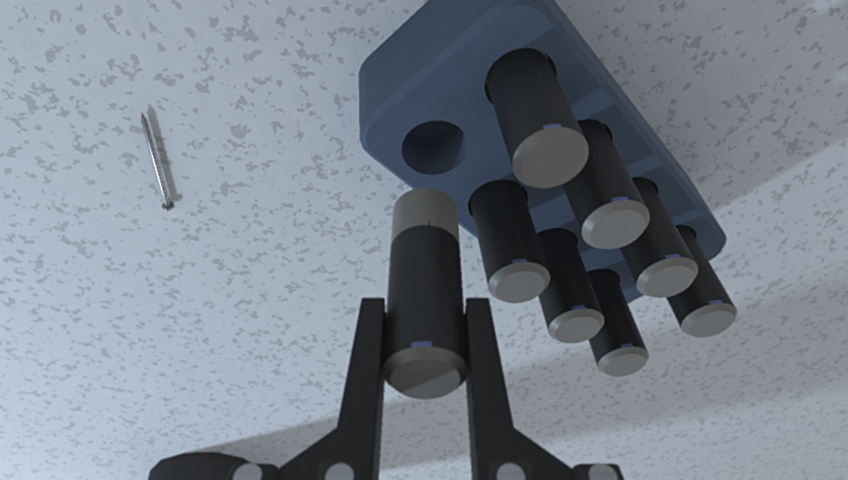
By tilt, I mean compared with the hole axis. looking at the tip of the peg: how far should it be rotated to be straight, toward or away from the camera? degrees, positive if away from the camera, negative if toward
-4°

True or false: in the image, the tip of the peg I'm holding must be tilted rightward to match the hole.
False

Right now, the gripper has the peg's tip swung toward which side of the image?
Right

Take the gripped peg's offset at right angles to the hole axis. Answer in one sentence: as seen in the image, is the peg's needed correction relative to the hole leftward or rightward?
Its needed correction is rightward.

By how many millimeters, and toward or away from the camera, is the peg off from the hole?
4.1 mm away from the camera.
